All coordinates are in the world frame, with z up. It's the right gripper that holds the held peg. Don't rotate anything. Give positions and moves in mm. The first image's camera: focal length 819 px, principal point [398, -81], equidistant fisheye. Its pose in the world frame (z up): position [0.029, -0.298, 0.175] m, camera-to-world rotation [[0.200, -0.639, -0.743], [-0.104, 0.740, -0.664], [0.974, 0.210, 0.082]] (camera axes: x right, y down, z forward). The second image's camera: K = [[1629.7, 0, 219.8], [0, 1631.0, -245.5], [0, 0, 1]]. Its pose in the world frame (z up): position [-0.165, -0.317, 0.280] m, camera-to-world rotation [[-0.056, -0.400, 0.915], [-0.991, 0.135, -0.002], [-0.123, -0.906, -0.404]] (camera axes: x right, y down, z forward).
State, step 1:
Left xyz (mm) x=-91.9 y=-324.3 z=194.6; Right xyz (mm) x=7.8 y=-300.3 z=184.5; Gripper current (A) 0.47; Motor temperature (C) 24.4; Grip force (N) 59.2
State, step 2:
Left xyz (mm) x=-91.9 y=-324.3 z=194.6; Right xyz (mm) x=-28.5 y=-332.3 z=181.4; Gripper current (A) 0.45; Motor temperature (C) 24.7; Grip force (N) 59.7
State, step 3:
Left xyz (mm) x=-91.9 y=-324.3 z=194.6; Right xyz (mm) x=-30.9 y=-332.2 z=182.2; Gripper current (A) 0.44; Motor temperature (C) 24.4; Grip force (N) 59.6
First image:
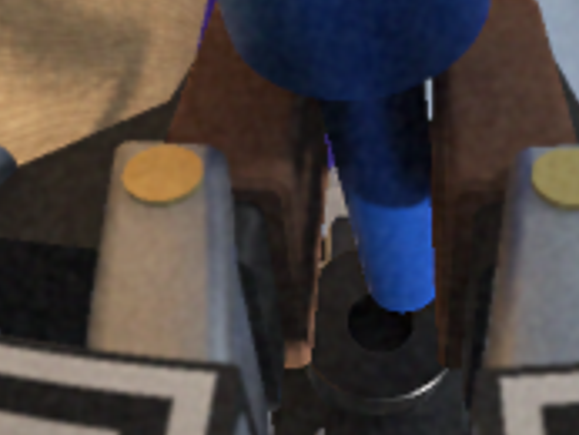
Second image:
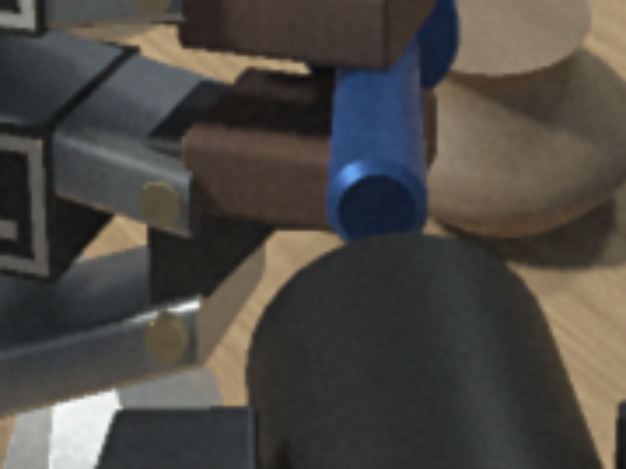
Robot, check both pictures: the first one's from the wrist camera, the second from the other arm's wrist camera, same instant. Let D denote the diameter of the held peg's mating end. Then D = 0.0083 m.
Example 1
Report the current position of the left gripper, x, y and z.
x=-91.9 y=-324.3 z=194.6
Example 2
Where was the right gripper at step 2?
x=-28.5 y=-332.3 z=181.4
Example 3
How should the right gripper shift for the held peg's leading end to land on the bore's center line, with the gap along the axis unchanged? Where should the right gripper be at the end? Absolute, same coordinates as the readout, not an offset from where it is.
x=-31.2 y=-331.3 z=180.4
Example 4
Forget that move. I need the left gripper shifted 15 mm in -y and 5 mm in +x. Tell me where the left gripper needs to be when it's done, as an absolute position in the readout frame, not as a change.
x=-86.9 y=-339.3 z=194.6
